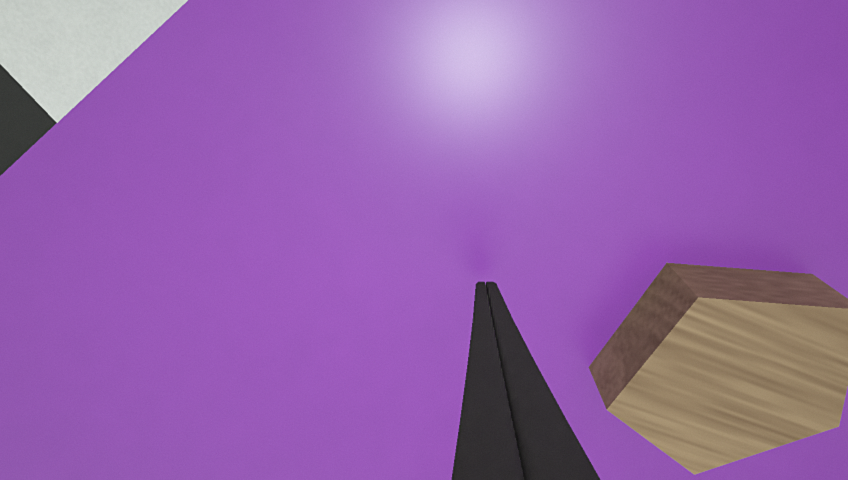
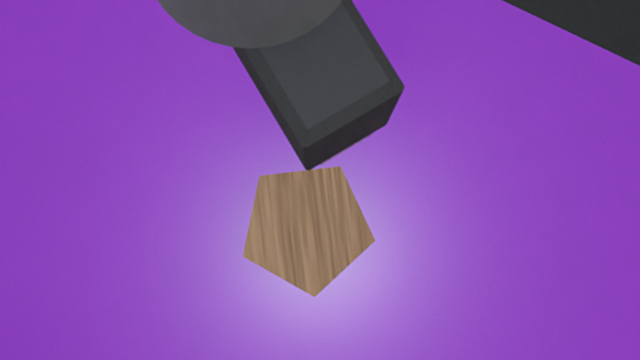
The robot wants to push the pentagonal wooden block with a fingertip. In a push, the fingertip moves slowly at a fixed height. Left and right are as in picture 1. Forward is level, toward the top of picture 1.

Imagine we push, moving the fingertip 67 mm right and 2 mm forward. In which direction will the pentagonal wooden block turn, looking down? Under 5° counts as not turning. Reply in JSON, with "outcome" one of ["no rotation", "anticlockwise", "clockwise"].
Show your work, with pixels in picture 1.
The push goes from (485, 288) to (790, 284).
In picture 1, it goes mostly right.
The center of mass is at (720, 367). Projected to the push's height, it's at (714, 361).
The push's line passes above the center of mass.
Pushing right, above the center of mass, turns it clockwise.
Answer: {"outcome": "clockwise"}

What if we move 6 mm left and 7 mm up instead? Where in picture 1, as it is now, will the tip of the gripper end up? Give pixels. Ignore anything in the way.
(461, 306)
